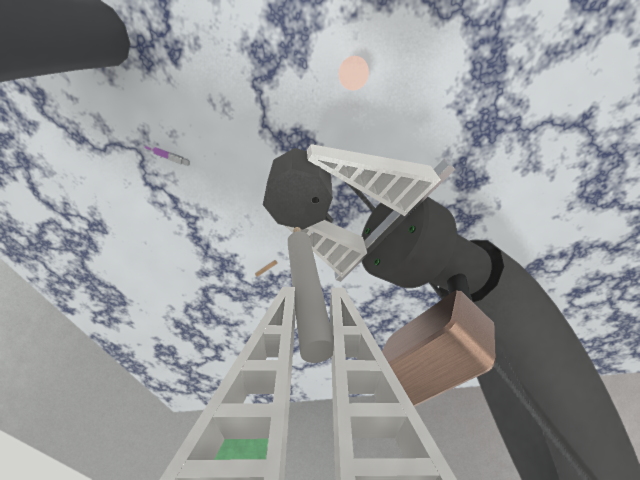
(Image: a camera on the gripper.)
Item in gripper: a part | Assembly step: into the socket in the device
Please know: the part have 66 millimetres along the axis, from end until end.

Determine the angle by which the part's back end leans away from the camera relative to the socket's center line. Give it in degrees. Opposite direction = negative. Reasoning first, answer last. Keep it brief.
Leading end at (296, 230)
50 mm back along its center line: (310, 309)
If it were straight, that would be at (288, 319)
The difference has a component of 9.4 px nearer to the camera
At about 1.84 px/mm, that's 9.4 / 1.84 = 5.1 mm
Its back end leans asin(5.1 / 50) = 6° that way, so its leading end points further from the camera
So: -6
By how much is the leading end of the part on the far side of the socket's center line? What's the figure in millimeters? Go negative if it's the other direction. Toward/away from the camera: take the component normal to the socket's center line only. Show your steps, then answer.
Leading end at (296, 230), socket at (315, 200)
Gap along the axis ≈ 27.6 mm
Pushed straight in, it lands at (299, 199)
Its miss has a component of 0.1 px nearer to the camera
Scale that way ≈ 1.59 px/mm
Offset = 0.1 / 1.59 = 0.1 mm
So: -0.1
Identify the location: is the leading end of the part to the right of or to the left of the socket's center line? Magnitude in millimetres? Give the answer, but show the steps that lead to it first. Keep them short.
Leading end at (296, 230), socket at (315, 200)
Gap along the axis ≈ 27.6 mm
Pushed straight in, it lands at (299, 199)
Its miss has a component of 15.6 px to the left
Scale that way ≈ 1.85 px/mm
Offset = 15.6 / 1.85 = 8.4 mm
So: left, 8.4 mm
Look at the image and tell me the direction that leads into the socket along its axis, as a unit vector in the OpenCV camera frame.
[-0.02, -0.64, 0.77]
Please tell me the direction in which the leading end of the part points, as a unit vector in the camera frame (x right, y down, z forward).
[-0.17, -0.56, 0.81]
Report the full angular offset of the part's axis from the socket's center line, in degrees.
10°
